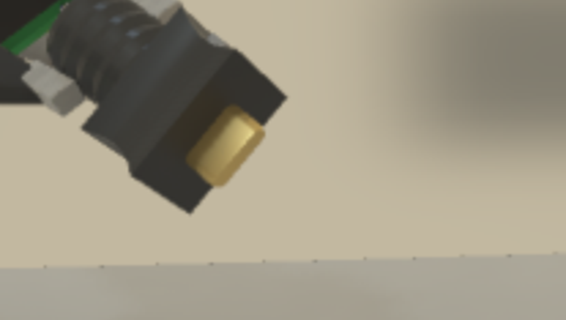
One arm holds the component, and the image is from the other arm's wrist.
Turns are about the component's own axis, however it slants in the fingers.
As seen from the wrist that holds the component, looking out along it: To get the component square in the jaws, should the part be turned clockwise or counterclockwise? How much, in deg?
counterclockwise, 19 degrees
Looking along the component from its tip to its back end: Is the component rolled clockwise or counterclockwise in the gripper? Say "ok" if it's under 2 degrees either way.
counterclockwise
